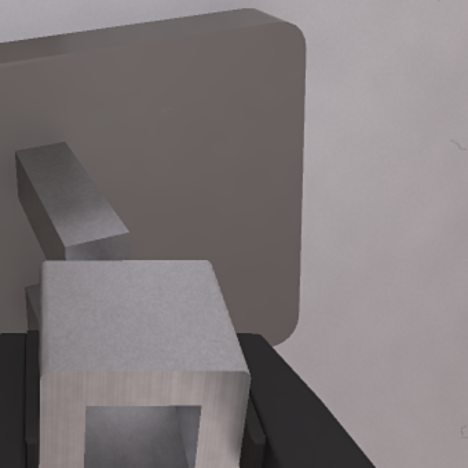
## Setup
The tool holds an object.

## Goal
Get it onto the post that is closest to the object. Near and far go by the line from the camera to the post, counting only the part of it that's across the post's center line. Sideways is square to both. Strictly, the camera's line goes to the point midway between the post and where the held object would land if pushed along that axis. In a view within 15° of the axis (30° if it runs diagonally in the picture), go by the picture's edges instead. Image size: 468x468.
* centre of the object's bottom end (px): (121, 325)
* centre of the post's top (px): (99, 269)
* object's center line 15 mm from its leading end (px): (139, 438)
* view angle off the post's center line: 41 degrees
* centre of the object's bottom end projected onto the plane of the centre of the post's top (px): (99, 284)
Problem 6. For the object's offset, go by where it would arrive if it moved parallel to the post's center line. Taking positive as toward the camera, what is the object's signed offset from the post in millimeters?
-2 mm
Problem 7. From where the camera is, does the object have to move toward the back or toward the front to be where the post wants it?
front
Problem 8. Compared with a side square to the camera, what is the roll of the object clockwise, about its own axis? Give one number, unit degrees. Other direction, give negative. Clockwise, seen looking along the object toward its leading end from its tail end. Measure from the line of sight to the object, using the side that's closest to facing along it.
+9
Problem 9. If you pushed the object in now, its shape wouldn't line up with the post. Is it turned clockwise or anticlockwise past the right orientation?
It's turned clockwise past it.
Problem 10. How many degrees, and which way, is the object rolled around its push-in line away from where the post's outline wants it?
3° clockwise.
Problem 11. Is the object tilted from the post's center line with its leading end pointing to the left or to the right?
right
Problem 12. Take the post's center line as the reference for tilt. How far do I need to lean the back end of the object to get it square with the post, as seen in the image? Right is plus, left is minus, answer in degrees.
17°
